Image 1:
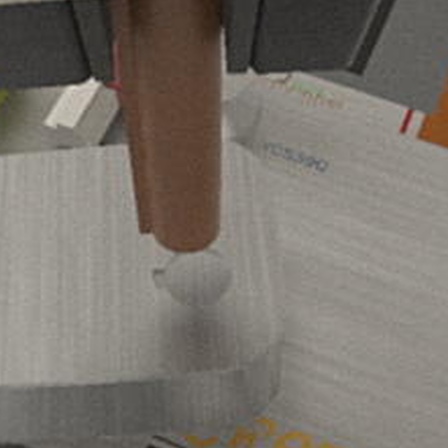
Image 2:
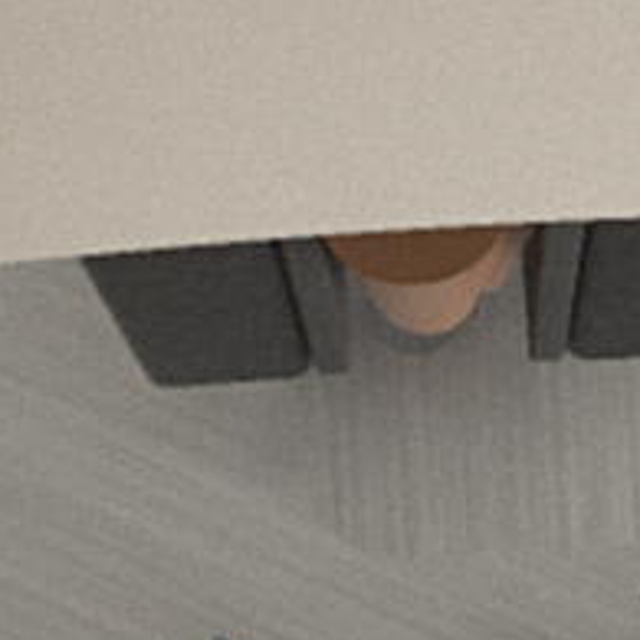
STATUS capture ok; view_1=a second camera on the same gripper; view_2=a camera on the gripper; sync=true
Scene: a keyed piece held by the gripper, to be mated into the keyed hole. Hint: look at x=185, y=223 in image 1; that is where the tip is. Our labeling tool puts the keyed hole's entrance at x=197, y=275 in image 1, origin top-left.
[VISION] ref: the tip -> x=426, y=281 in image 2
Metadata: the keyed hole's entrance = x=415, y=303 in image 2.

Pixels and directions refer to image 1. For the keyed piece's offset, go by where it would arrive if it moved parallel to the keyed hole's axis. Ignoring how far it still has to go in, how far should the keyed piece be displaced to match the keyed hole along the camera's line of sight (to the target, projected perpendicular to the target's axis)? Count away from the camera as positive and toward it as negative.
+0.7 mm
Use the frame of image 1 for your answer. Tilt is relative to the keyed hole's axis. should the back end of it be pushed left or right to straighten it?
left
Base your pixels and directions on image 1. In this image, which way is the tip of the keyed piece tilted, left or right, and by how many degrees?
Left, 2 degrees
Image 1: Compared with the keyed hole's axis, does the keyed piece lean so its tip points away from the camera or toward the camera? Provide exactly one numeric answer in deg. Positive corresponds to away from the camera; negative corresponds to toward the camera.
-1
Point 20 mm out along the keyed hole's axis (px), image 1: x=190, y=215
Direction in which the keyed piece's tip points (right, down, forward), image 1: [0.01, 0.56, 0.83]
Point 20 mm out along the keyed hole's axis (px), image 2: x=419, y=287
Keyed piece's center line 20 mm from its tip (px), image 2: x=423, y=265
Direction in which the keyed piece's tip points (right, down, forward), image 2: [-0.04, -0.13, 0.99]
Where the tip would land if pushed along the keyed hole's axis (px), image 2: x=421, y=297
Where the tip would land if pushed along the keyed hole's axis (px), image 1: x=193, y=279
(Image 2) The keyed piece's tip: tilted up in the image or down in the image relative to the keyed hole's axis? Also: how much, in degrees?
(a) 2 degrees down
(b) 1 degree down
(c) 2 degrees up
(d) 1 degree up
c
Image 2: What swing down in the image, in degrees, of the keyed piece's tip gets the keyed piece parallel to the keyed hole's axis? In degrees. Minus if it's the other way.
2
